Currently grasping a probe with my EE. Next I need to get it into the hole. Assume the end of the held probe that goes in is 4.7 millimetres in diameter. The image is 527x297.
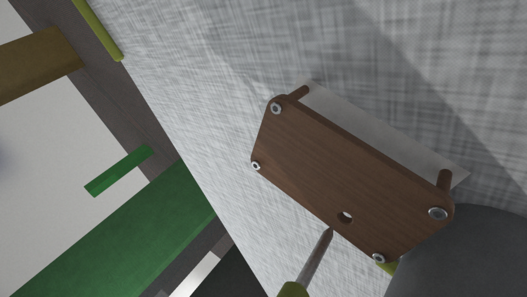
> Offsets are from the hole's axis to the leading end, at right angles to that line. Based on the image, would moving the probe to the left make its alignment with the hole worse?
Yes
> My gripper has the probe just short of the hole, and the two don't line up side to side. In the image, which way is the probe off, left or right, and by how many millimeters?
Left, 3.0 mm
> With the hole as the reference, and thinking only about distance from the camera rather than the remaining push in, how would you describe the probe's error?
Further from the camera than the target
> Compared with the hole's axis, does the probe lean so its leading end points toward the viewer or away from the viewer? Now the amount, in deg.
Away, 8°
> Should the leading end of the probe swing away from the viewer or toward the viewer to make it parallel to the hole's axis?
Toward
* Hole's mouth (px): (345, 218)
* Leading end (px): (332, 225)
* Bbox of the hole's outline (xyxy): [338, 212, 351, 224]
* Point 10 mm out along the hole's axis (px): (337, 232)
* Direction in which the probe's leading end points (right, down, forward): [0.52, -0.36, 0.77]
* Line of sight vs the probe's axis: 41°
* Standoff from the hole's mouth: 6.5 mm
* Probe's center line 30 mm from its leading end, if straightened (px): (302, 275)
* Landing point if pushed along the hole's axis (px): (338, 216)
